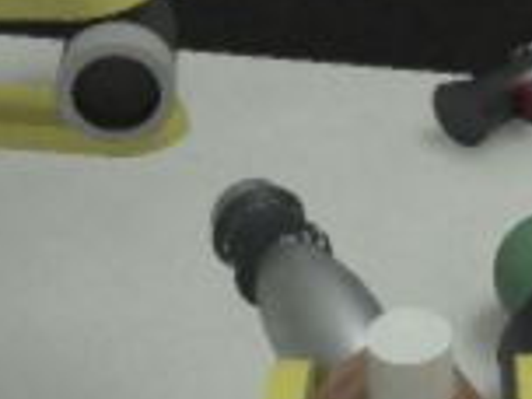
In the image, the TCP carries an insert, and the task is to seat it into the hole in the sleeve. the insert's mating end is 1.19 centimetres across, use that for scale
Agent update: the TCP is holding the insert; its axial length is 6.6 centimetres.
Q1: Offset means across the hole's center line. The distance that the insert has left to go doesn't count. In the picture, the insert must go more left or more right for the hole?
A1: More left

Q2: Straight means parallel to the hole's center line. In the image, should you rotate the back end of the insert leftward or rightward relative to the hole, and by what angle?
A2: Leftward, 15°

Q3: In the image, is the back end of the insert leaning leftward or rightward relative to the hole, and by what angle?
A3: Rightward, 15°

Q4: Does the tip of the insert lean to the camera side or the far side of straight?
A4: It leans to the far side, by 2°.

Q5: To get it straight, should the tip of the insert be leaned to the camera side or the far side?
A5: Lean it 2° to the camera side.

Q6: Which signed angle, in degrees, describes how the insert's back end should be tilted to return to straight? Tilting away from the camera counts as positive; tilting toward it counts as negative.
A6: +2°

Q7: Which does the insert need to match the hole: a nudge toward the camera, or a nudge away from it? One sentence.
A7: It needs a nudge toward the camera.

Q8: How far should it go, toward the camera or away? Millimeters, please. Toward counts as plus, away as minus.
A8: +19.4 mm

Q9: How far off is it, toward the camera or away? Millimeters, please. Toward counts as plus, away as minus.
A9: -19.4 mm
